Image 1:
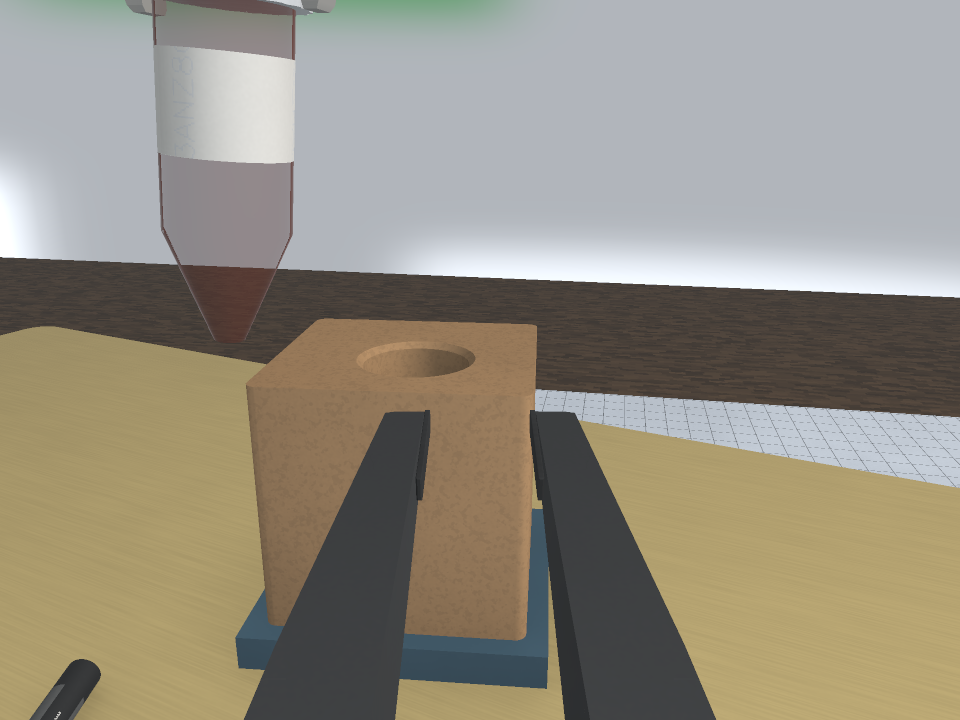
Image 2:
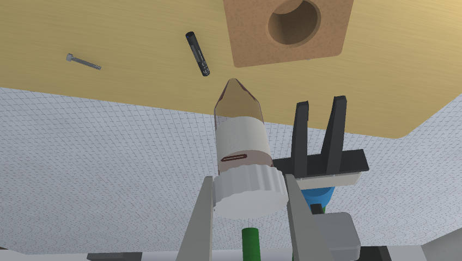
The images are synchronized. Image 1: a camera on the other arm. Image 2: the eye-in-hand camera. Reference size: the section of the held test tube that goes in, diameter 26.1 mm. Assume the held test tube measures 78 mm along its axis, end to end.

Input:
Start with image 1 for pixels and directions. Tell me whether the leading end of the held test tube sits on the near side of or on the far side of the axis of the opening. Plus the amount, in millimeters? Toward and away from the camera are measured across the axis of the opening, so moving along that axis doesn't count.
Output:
Near side, 14 mm
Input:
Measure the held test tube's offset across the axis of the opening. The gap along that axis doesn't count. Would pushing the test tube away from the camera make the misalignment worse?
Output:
No
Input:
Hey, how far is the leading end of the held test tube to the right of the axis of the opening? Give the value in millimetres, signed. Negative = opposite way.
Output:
-42
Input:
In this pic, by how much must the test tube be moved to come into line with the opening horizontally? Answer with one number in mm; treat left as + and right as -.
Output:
-42 mm
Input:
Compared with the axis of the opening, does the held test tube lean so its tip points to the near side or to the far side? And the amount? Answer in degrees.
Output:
Far side, 1°
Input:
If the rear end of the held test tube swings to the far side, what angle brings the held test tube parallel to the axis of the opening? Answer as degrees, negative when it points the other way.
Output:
1
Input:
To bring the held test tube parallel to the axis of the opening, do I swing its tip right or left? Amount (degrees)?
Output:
Right, 5°
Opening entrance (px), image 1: (416, 358)
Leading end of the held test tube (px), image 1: (229, 338)
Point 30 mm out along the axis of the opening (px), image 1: (413, 238)
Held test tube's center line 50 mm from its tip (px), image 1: (226, 97)
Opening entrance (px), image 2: (292, 25)
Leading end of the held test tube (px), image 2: (233, 82)
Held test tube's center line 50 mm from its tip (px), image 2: (243, 150)
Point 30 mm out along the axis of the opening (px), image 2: (302, 60)
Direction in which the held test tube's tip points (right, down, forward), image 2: [-0.09, -0.79, 0.60]
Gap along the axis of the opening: 11 mm
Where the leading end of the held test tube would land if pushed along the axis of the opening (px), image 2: (232, 69)
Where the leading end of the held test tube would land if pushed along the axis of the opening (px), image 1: (234, 387)
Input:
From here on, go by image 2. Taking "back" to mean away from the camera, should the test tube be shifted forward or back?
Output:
forward
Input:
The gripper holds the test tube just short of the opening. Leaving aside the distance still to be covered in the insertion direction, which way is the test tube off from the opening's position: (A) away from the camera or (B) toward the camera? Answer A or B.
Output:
A
